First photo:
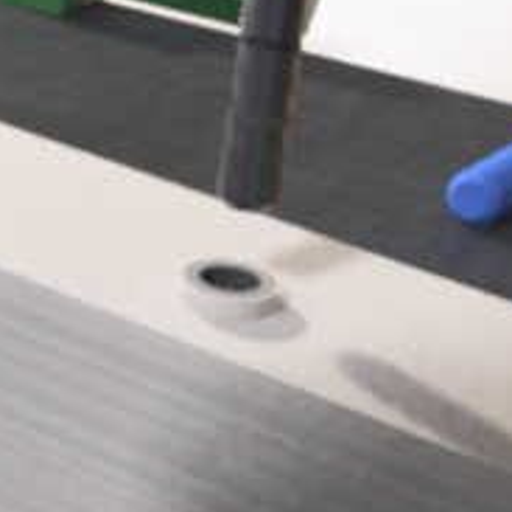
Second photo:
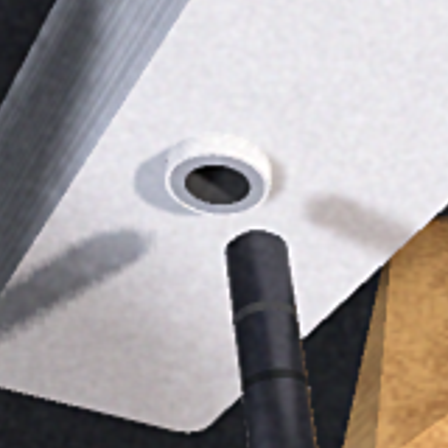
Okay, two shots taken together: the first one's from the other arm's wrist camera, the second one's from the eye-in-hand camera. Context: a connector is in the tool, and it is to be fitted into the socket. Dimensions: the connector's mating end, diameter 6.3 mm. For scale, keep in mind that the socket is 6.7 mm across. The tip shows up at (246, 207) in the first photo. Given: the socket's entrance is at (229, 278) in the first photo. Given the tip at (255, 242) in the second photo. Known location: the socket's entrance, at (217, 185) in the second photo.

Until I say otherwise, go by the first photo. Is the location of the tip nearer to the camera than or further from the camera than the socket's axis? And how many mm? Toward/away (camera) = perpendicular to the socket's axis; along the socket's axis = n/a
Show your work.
The first photo: tip at (246, 207), socket at (229, 278)
The second photo: tip at (255, 242), socket at (217, 185)
Let g be the gap along the axis, d the offset away from the first photo's camera, and s the offset to the right in the first photo
s ≈ 0.6 mm
In the first photo it looks 7.5 mm out along the axis: 0.92 g + 0.4 d = 7.5
In the second photo it looks 4.0 mm across the axis (right is positive): 1.0 d + 0.08 s = 4.0
Solving: g = 6.4 mm, d = 4.0 mm
=> 4.0 mm further
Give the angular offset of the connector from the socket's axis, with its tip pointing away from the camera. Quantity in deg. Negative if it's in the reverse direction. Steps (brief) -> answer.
Tip at (246, 207)
10 mm back along its center line: (260, 111)
If it were straight, that would be at (260, 114)
The difference has a component of 4.3 px further from the camera
At about 3.0 px/mm, that's 4.3 / 3.0 = 1.4 mm
Its rear end leans asin(1.4 / 10) = 8° that way, so its tip points nearer to the camera
=> -8
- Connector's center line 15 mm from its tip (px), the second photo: (272, 371)
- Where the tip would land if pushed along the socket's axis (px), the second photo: (257, 190)
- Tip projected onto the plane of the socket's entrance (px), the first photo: (237, 264)
